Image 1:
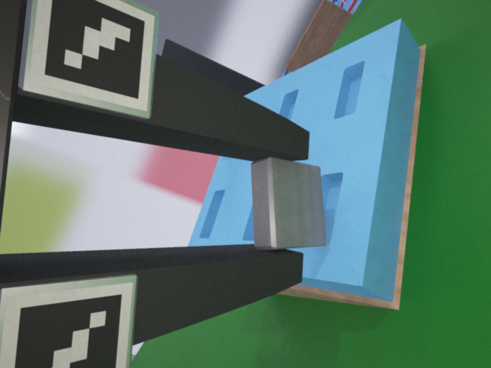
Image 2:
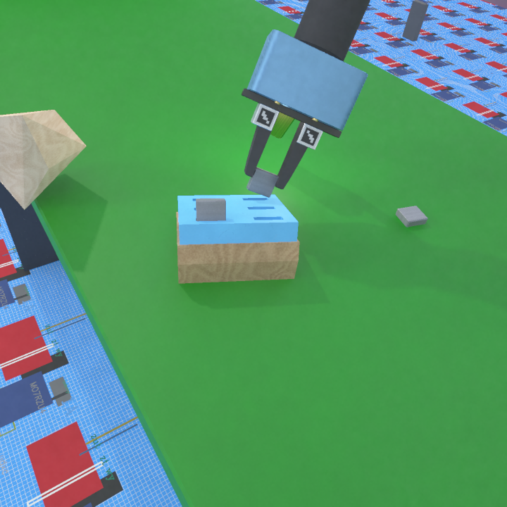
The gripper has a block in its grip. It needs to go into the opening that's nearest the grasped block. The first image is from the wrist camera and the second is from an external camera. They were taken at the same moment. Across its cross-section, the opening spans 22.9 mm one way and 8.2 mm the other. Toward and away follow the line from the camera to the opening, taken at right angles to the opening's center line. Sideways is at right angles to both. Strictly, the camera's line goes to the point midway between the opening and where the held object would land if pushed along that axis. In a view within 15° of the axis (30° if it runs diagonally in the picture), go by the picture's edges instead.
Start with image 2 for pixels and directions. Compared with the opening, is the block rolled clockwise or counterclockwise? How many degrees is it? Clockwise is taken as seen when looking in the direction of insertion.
4° counterclockwise

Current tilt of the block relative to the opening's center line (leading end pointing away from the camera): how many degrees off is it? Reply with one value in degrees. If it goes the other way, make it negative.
-4

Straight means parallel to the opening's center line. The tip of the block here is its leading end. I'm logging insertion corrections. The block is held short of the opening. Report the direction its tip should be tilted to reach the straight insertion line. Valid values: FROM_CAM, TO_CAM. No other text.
FROM_CAM

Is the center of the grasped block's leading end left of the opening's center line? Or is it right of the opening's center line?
Right

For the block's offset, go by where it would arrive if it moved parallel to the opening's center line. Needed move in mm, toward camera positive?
0.8 mm

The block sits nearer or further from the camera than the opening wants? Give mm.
Further, 0.8 mm.

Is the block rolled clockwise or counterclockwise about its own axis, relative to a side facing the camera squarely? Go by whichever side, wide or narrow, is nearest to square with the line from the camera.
Counterclockwise

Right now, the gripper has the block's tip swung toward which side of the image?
Left

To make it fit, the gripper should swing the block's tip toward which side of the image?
Right

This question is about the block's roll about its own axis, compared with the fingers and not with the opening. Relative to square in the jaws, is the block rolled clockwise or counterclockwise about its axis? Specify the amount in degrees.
9° counterclockwise
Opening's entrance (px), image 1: [325, 207]
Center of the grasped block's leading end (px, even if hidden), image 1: [314, 206]
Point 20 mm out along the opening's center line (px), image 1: [281, 177]
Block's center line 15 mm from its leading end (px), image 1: [277, 204]
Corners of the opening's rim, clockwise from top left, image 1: [321, 175], [343, 171], [329, 245], [306, 243]
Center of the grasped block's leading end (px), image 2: [257, 193]
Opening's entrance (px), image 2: [255, 199]
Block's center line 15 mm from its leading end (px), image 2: [264, 177]
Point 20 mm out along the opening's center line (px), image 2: [256, 177]
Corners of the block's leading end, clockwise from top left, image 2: [246, 188], [267, 196], [268, 197], [248, 190]
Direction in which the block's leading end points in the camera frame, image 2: [-0.39, 0.88, 0.27]
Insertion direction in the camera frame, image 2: [-0.03, 0.93, 0.36]
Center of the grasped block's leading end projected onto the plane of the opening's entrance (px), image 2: [257, 198]
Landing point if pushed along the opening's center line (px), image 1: [325, 213]

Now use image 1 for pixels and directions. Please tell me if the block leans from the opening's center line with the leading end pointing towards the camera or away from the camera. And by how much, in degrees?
11° away

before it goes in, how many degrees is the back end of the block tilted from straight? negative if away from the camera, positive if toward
+11°
